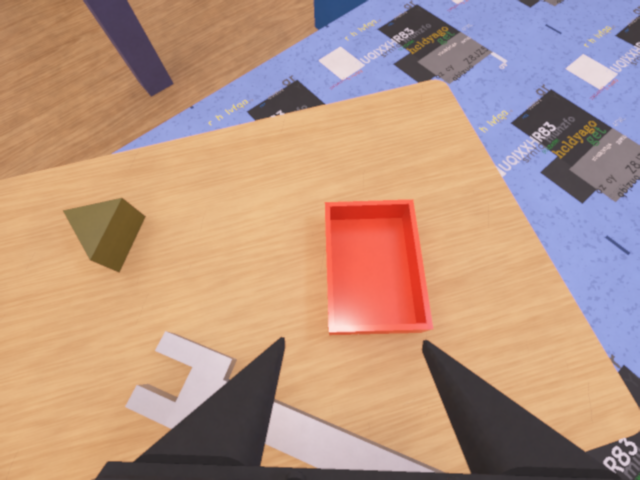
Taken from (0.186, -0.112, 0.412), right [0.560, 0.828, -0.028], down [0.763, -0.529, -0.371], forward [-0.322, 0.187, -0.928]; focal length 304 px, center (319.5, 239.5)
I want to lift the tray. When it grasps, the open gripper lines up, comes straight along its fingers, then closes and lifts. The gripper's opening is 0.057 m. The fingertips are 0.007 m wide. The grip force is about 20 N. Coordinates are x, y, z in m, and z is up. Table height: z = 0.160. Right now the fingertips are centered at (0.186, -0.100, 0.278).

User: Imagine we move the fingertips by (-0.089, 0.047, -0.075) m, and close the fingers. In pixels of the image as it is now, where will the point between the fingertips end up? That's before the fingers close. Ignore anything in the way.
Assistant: (326, 211)

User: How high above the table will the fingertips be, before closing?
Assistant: 0.043 m

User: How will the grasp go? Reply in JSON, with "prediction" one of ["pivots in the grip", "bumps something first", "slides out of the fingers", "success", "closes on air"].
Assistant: {"prediction": "closes on air"}
